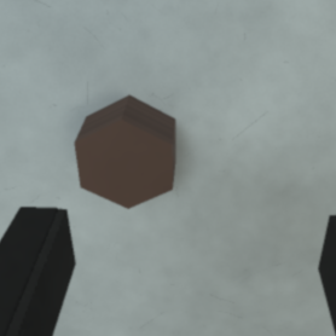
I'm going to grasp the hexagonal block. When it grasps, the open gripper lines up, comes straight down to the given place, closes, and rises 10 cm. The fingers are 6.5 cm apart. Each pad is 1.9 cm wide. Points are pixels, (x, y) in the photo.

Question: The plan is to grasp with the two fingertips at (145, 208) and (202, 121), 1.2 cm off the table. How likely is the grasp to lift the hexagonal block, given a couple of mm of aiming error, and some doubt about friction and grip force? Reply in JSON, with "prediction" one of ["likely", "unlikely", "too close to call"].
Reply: {"prediction": "too close to call"}
